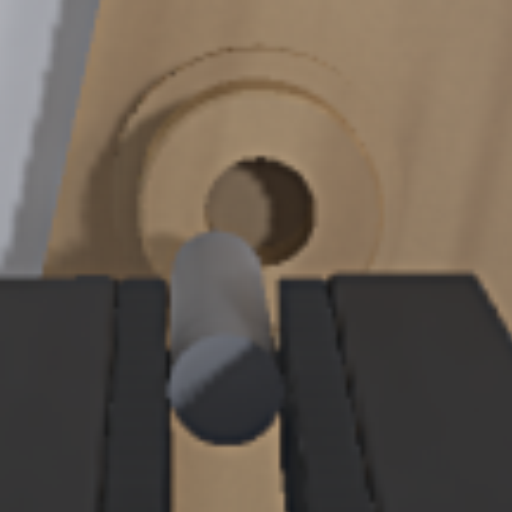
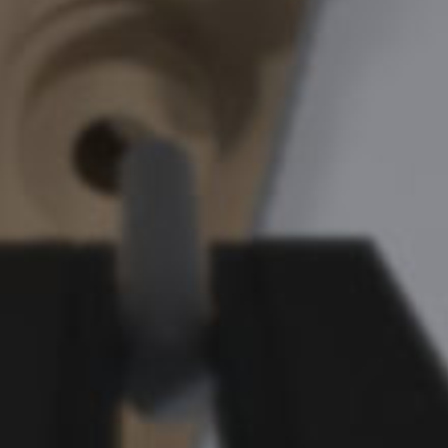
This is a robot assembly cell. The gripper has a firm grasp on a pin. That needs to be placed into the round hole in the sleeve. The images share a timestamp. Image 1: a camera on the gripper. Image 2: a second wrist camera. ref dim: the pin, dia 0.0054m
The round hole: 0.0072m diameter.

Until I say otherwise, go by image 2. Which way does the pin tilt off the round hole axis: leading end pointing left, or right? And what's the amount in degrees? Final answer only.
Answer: 0°

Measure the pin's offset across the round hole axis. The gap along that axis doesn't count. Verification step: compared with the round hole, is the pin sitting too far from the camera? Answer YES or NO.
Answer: NO

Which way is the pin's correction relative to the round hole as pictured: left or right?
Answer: Left
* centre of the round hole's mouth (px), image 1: (260, 212)
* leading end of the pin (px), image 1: (216, 274)
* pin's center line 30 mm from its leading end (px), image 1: (225, 388)
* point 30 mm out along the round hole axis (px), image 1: (280, 302)
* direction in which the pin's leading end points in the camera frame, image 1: [0.13, -0.05, 0.99]
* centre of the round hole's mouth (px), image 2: (116, 156)
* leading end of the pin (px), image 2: (156, 170)
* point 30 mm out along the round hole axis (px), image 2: (117, 346)
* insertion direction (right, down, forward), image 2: [0.11, -0.32, 0.94]
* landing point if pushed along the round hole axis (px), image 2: (154, 126)
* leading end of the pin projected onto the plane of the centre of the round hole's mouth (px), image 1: (214, 251)

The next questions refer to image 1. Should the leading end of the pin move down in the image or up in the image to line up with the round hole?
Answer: up

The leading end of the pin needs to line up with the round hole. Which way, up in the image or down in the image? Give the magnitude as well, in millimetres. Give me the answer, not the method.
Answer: up, 2.6 mm
